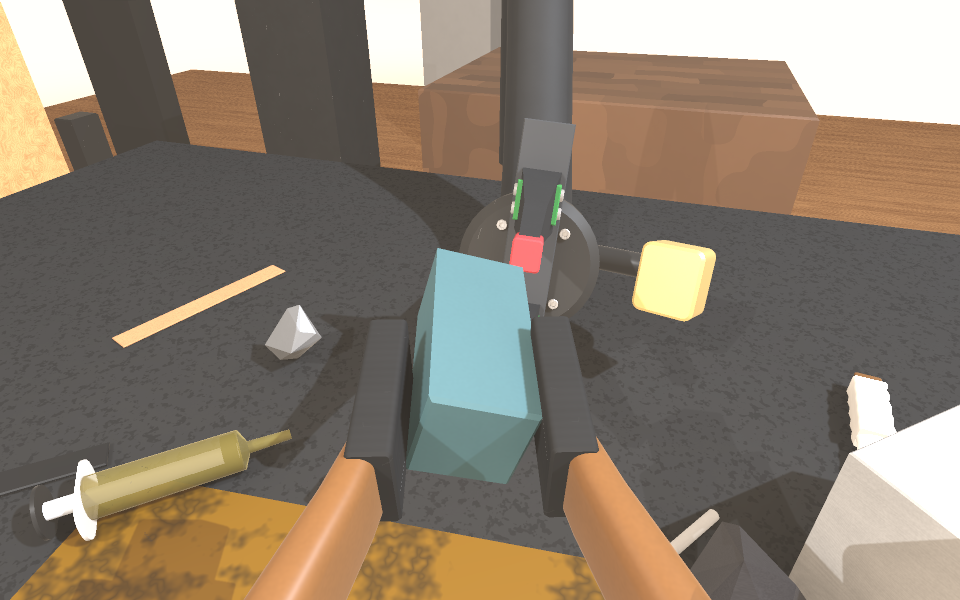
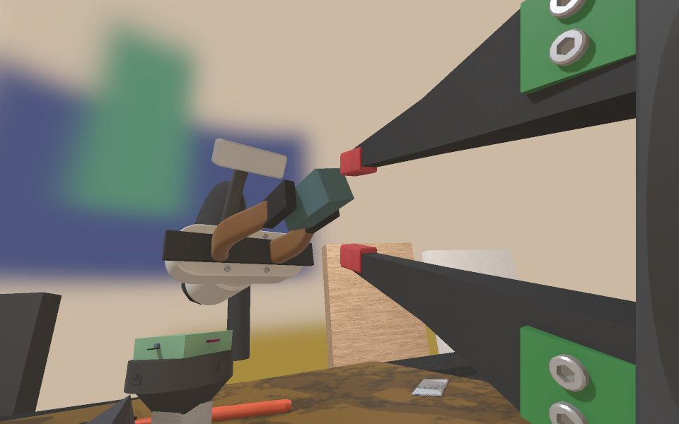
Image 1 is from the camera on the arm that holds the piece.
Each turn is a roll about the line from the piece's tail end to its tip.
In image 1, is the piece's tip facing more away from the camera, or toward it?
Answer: away
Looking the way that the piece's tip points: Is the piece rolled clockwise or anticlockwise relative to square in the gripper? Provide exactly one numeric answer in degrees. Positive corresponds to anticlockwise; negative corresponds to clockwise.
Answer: -16
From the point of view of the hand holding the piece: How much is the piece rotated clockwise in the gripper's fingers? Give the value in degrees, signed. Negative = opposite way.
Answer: 16
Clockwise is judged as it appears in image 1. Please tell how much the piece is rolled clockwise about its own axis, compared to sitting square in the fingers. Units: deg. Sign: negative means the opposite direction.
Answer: 16
